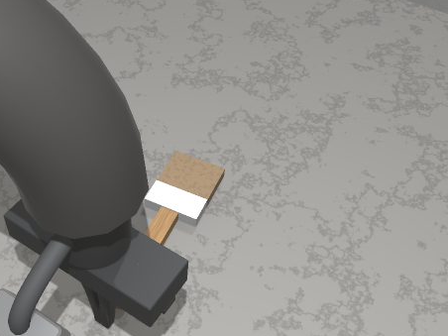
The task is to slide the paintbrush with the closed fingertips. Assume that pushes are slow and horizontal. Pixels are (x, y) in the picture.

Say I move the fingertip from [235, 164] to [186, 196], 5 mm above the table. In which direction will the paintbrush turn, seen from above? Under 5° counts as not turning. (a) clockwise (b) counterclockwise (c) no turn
c
